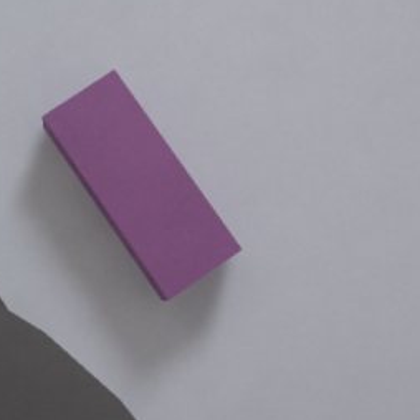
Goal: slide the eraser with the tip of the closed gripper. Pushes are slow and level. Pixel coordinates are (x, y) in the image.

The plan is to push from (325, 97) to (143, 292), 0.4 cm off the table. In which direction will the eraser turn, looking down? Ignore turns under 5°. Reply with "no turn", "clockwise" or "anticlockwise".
clockwise
